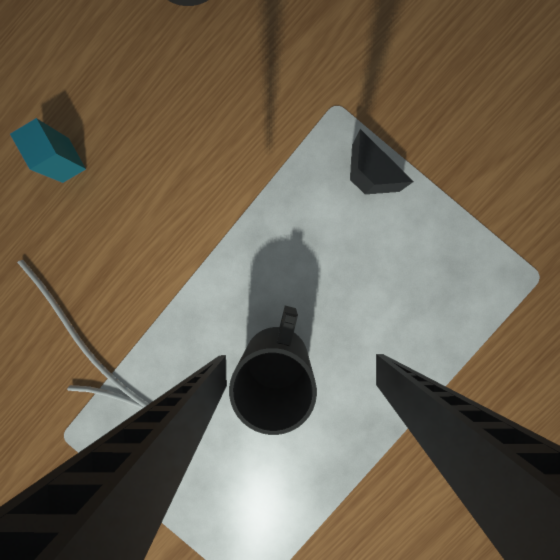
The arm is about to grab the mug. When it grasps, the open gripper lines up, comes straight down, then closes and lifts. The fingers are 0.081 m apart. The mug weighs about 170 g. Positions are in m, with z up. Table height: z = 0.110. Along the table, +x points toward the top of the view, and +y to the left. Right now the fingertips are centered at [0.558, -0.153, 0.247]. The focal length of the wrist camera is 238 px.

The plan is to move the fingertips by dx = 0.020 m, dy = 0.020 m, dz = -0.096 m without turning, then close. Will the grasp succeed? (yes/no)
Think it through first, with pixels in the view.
Open fingertips: [230, 307] and [316, 306]
Their height above the table: 0.041 m
Way in: clear.
The fingers overlap it by 0.022 m from their tips.
Width at the pads: 0.012 m
Once gripped, the pads press on it head-on.
Weight: about 170 g
Center of mass: [276, 364], 0.055 m horizontally from the middle of where it's gripped
The pads can hold that.
Answer: yes
